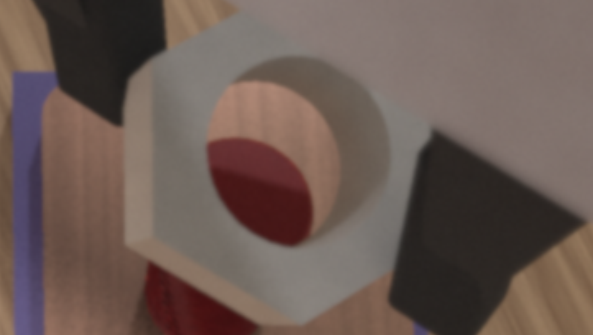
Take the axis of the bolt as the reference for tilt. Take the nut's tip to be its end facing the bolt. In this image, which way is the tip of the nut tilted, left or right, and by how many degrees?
Left, 12.2 degrees
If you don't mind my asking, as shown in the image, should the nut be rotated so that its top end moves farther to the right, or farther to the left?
Its top end should move 12.2° farther to the left.
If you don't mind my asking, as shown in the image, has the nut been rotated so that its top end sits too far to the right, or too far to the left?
Its top end sits 12.2° too far to the right.
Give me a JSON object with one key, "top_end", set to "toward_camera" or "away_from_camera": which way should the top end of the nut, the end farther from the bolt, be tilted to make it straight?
{"top_end": "away_from_camera"}
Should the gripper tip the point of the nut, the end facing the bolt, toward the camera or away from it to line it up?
Toward the camera
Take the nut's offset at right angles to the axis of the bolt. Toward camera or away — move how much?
0.9 mm toward the camera.
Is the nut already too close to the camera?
No
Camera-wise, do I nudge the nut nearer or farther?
nearer
